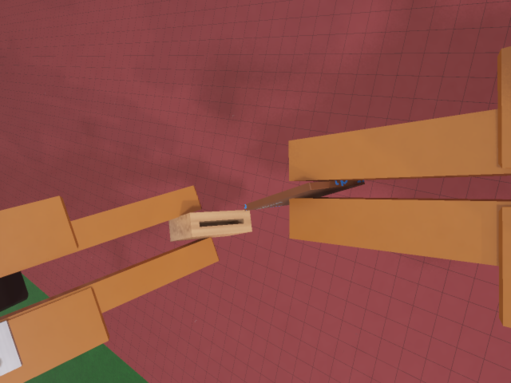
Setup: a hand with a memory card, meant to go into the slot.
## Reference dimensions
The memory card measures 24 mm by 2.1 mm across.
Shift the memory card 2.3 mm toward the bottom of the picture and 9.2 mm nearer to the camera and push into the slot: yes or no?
No. That move goes the wrong way. Twist the memory card 3.9° clockwise, as seen from its back end. Move the memory card 2.3 mm toward the bottom of the picture and 9.2 mm further from the camera. Then guide it straight in.
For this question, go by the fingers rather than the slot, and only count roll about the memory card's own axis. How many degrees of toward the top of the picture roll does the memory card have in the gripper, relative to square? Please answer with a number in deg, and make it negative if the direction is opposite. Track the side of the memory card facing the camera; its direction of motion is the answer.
-4.0
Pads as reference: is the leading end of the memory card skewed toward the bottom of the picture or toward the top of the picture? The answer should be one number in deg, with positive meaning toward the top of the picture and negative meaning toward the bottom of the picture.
-12.5
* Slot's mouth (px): (222, 222)
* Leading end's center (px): (271, 204)
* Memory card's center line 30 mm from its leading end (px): (334, 184)
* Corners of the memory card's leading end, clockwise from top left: (243, 204), (295, 198), (296, 204), (244, 211)
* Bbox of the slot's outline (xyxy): [199, 218, 244, 226]
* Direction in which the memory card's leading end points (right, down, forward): [-0.58, 0.22, 0.78]
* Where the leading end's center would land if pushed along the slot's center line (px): (204, 222)
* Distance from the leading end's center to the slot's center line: 9.5 mm
